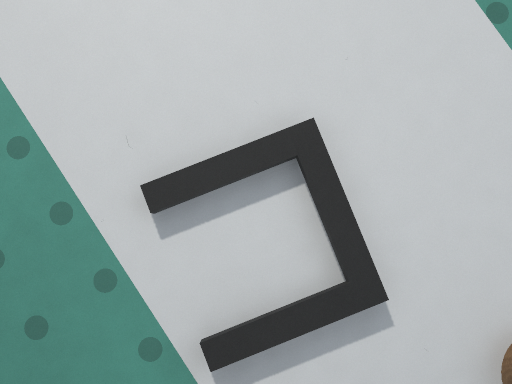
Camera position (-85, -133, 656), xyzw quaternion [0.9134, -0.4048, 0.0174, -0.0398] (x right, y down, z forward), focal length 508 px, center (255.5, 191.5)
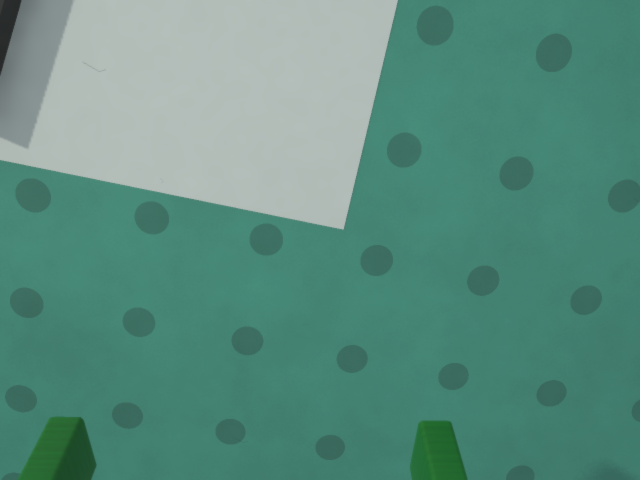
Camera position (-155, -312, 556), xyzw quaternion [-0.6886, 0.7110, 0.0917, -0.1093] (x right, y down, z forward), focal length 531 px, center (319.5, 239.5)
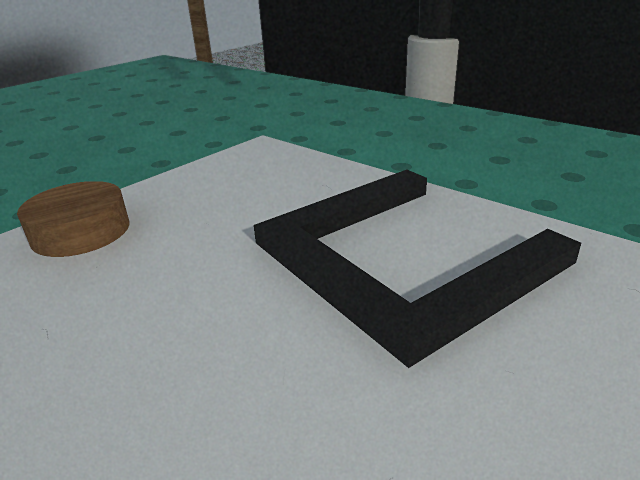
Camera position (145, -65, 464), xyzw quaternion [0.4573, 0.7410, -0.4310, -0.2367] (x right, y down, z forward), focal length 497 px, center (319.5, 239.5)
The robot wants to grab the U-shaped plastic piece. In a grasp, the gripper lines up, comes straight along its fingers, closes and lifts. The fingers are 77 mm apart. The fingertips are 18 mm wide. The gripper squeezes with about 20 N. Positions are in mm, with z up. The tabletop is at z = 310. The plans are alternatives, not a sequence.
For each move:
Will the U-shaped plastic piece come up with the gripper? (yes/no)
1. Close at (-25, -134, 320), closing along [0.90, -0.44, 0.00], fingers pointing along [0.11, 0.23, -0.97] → yes
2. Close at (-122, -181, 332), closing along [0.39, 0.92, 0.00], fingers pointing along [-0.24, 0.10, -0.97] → no
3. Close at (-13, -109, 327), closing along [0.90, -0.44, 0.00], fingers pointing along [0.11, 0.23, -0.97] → no
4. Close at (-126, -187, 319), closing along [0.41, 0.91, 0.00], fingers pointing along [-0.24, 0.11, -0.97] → yes
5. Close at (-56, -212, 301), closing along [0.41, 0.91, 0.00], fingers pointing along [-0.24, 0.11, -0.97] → no
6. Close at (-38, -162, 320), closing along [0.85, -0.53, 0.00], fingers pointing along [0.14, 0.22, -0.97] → yes
